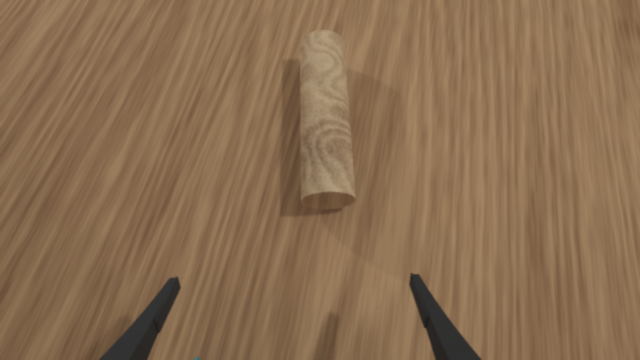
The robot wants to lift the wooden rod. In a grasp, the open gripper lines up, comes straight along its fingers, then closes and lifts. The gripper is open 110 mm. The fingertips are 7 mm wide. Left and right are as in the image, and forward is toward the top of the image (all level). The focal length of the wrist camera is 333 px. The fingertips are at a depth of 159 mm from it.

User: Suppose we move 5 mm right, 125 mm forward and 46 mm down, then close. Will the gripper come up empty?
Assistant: No.

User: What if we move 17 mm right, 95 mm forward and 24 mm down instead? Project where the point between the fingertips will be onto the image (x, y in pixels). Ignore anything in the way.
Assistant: (327, 133)

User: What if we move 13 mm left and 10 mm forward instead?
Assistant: (268, 258)

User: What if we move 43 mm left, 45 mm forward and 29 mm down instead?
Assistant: (229, 207)

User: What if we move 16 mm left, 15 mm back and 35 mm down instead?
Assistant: (269, 314)
